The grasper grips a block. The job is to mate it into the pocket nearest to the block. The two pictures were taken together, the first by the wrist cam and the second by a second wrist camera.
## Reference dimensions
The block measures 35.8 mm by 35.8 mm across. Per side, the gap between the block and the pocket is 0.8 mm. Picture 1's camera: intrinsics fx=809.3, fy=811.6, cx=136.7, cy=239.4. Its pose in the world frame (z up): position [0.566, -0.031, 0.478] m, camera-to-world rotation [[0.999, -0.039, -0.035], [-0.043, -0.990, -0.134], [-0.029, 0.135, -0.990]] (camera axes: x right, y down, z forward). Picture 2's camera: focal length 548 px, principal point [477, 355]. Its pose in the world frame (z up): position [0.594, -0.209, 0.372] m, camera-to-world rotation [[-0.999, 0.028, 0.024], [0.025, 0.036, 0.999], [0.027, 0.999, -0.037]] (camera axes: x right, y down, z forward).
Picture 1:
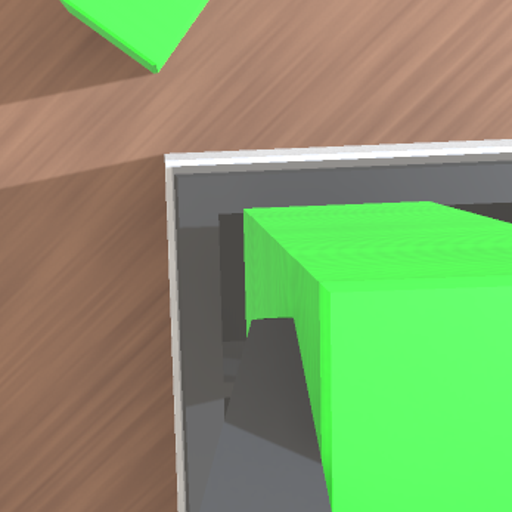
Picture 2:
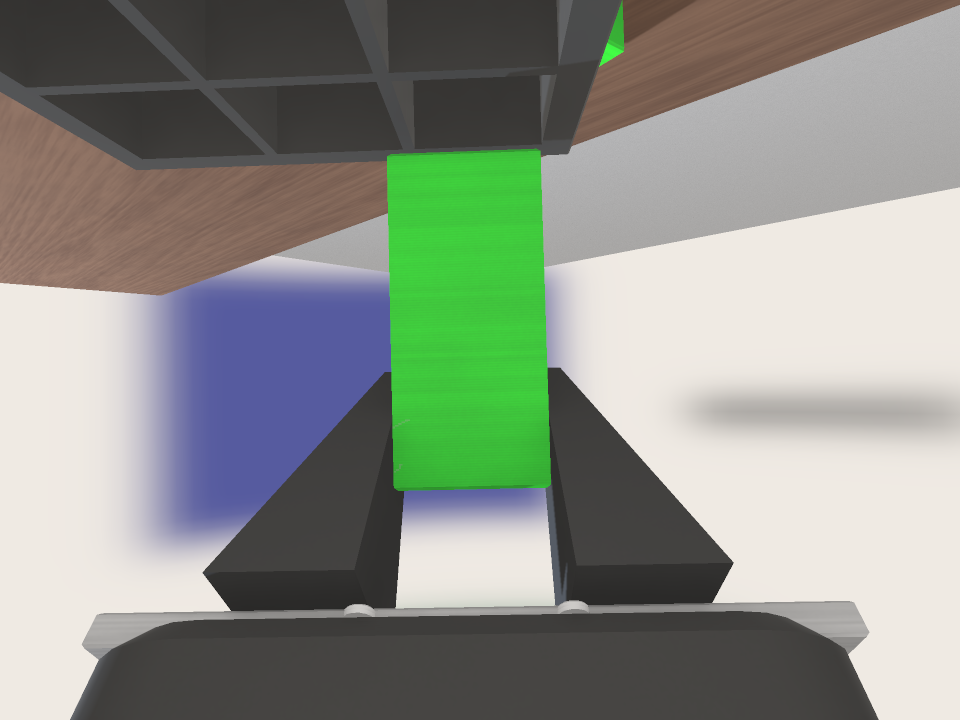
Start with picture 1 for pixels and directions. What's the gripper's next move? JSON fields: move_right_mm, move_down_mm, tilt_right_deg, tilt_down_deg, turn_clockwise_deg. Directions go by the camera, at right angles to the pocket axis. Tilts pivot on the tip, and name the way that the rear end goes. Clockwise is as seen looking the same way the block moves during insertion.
{"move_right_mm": -2.9, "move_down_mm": 3.4, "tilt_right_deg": 0, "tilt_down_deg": 0, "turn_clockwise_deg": 0}
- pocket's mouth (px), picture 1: [307, 296]
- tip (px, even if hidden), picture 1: [335, 294]
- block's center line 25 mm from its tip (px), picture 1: [367, 324]
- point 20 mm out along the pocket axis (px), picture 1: [325, 317]
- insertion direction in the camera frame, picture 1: [0.03, -0.14, 0.99]
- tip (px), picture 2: [466, 177]
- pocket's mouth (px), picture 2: [476, 116]
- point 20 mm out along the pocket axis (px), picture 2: [478, 192]
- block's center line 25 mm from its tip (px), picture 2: [469, 271]
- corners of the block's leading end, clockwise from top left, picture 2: [391, 154], [536, 148], [526, 196], [412, 200]
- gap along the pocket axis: 15 mm
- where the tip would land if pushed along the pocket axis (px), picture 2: [465, 123]
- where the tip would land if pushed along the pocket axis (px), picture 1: [321, 280]
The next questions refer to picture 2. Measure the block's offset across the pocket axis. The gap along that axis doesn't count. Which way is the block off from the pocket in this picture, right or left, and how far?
Left, 3 mm
